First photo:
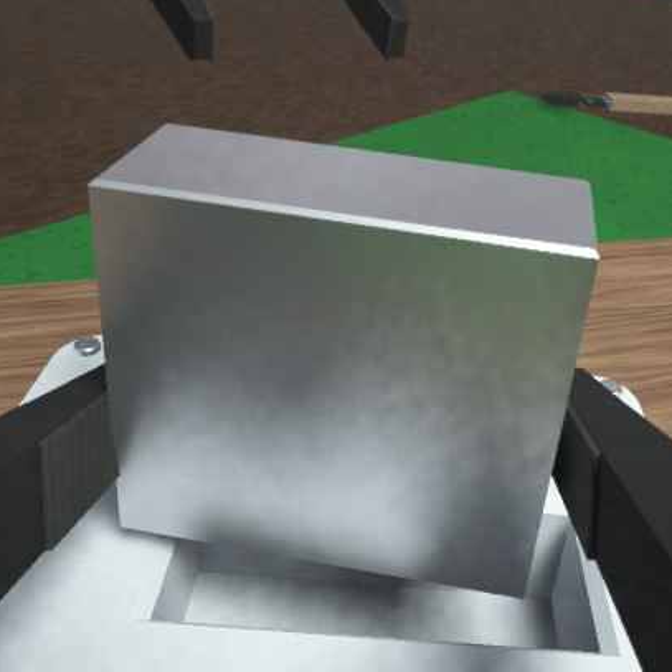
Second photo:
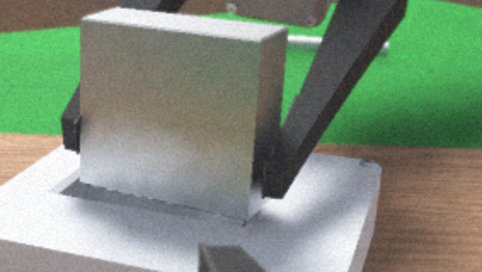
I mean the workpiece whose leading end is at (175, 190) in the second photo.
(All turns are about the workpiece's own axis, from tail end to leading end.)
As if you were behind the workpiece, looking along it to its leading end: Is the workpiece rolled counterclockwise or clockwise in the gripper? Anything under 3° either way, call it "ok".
Clockwise
